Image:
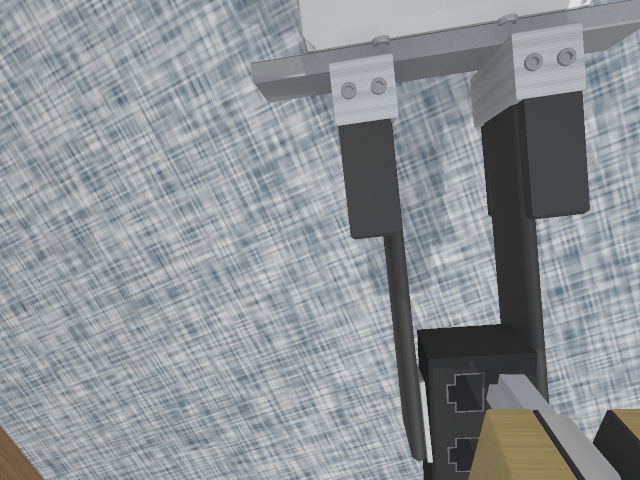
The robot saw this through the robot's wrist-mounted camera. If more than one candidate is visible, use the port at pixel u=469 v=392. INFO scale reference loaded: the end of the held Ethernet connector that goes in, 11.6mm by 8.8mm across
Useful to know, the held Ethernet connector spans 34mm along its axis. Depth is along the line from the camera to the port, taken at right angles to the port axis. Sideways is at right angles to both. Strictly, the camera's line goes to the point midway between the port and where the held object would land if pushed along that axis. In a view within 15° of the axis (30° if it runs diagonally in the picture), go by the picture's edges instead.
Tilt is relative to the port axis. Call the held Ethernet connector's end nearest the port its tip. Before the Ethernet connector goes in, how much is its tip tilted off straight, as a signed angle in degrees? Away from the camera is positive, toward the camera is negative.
-3°
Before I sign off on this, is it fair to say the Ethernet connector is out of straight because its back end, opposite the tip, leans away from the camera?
Yes
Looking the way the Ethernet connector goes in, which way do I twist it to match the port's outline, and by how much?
Counterclockwise, 7°
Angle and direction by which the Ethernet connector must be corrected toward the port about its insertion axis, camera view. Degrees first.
7° counterclockwise
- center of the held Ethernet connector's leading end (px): [507, 391]
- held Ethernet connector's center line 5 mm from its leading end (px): [517, 405]
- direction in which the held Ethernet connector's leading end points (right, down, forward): [0.01, -0.31, 0.95]
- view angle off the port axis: 43°
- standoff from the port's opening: 2 mm
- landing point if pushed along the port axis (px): [504, 386]
